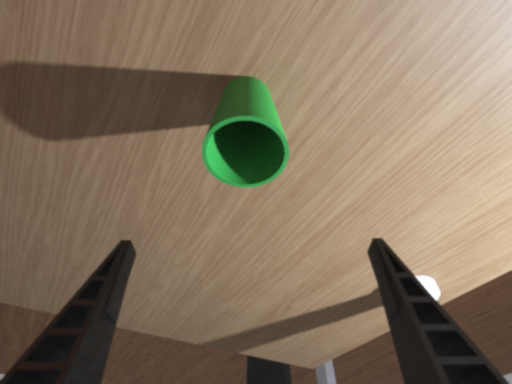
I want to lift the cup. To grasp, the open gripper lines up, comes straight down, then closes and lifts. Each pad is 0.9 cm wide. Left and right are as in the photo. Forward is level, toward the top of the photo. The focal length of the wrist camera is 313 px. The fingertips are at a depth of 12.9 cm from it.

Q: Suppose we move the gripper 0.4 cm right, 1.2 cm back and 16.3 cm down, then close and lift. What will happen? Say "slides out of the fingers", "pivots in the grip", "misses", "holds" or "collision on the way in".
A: slides out of the fingers

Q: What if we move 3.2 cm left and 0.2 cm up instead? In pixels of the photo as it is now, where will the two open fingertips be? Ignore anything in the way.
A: (54, 252) and (293, 250)

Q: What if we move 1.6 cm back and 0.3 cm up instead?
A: (141, 273) and (362, 272)
